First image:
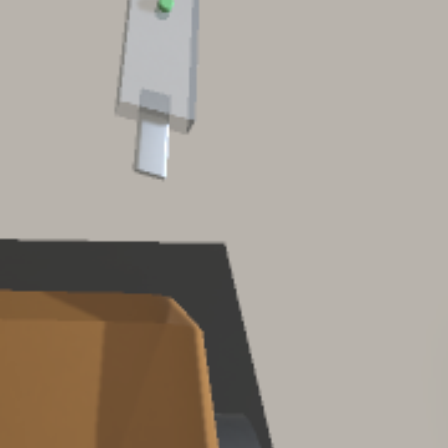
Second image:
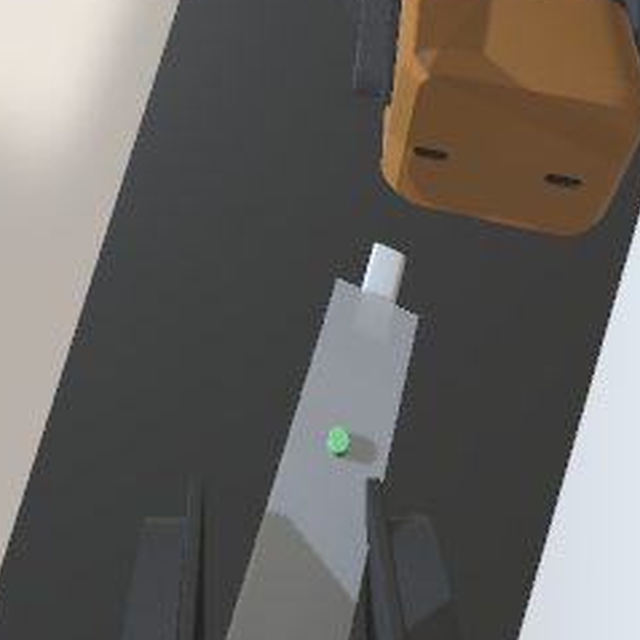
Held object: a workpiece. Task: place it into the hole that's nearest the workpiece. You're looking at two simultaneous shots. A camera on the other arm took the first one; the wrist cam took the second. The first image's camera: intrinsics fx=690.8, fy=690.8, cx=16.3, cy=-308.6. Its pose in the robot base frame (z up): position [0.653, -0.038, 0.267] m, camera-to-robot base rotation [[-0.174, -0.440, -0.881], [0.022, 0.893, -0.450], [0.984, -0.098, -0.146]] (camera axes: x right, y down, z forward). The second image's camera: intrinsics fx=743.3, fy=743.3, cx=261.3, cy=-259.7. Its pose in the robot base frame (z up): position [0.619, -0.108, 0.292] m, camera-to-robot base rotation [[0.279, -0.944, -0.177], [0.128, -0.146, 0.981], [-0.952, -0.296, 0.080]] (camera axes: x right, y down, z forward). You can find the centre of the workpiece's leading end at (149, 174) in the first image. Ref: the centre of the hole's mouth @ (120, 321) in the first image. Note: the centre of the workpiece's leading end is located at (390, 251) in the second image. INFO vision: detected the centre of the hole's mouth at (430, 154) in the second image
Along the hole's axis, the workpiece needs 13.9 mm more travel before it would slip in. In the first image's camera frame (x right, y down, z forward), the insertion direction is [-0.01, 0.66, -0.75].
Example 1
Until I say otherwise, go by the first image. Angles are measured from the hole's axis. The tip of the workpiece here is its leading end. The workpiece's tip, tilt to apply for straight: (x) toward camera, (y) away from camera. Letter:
y

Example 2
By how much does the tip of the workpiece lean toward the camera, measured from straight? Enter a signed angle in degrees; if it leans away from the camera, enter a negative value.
3°

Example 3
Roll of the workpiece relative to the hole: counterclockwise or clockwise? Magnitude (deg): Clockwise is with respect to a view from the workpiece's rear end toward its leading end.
Unclear from this view: somewhere between 15° clockwise and 21° counterclockwise. I'd look again from closer, or from another side.
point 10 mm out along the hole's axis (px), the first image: (112, 211)
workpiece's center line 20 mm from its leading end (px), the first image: (161, 19)
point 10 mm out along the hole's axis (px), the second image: (430, 228)
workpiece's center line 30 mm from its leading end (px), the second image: (306, 568)
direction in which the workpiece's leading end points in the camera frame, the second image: [0.40, -0.47, 0.79]
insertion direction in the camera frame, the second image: [0.19, -0.50, 0.85]
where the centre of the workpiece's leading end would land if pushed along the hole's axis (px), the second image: (394, 146)
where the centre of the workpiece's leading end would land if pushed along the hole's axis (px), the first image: (165, 322)
